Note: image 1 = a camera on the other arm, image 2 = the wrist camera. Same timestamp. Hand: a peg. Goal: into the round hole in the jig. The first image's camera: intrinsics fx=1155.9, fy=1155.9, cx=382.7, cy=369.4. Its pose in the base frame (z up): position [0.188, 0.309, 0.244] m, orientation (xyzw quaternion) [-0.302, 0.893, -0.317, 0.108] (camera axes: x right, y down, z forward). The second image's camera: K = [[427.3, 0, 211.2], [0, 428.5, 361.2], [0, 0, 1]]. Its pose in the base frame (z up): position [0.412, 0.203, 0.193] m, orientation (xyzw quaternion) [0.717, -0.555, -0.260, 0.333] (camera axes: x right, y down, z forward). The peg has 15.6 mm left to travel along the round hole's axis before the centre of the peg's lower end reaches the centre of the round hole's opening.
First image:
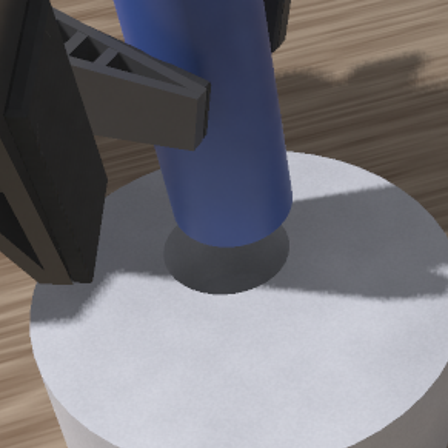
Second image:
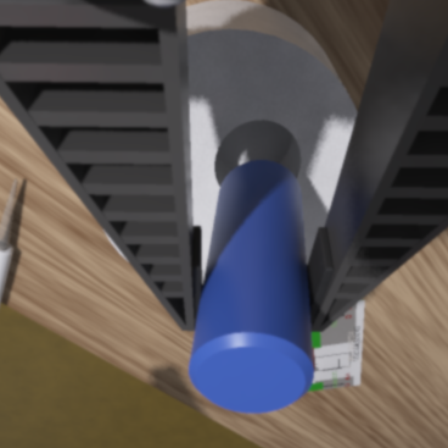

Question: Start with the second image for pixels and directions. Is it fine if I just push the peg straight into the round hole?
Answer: Not yet. Tilt the peg's tail end 5° right, pivoting on its tip. Shift the peg 3.7 mm toward the camera. Then push it straight in.
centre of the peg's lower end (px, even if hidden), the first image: x=233, y=206
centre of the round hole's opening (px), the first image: x=226, y=248
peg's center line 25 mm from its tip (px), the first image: x=217, y=130
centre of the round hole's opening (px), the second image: x=257, y=166
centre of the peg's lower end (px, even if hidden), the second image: x=259, y=198
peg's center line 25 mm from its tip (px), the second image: x=257, y=240
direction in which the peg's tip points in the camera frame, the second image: [0.10, -0.76, 0.64]
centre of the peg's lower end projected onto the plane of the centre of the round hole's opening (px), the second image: x=256, y=176
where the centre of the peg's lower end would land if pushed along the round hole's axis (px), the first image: x=240, y=252
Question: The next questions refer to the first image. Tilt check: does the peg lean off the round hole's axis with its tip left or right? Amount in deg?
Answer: 3° right
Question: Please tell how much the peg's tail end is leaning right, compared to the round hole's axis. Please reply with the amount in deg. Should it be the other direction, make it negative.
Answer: -3
